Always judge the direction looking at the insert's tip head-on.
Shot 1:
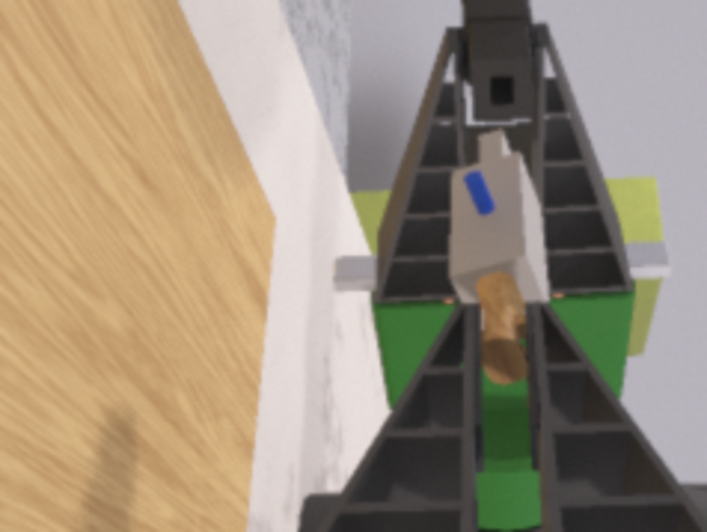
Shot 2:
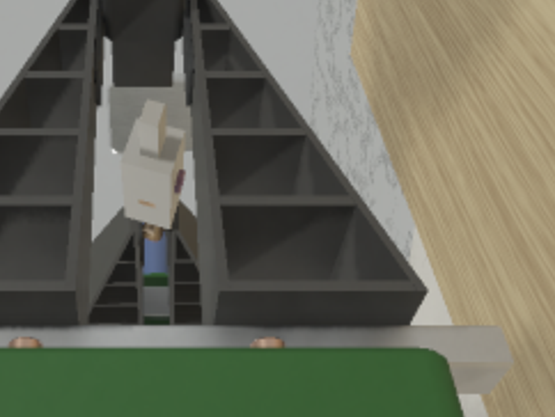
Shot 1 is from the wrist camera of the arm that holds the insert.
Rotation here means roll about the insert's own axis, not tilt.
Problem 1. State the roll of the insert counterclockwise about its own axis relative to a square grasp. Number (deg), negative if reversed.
-18
